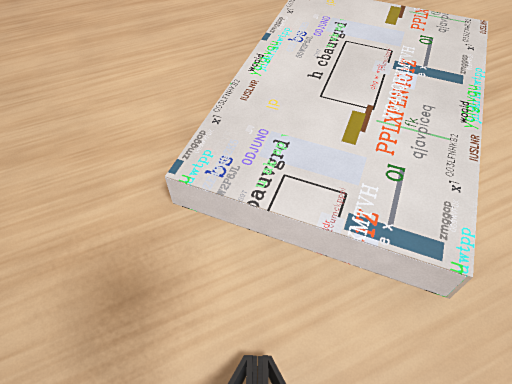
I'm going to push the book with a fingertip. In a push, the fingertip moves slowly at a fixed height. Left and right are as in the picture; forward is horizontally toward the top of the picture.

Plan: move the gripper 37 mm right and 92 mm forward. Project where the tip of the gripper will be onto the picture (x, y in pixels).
(323, 186)

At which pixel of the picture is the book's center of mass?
(353, 99)

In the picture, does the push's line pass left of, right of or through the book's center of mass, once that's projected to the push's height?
Through it

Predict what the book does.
It slides along with almost no turn.
